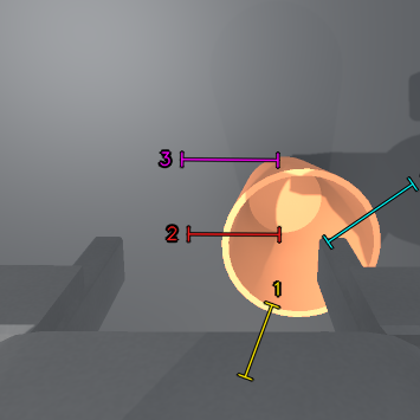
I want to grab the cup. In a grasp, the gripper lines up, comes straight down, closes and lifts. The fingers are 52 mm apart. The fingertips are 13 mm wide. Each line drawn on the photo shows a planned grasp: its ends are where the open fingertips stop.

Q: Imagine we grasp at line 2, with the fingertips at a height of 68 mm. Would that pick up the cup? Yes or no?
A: Yes
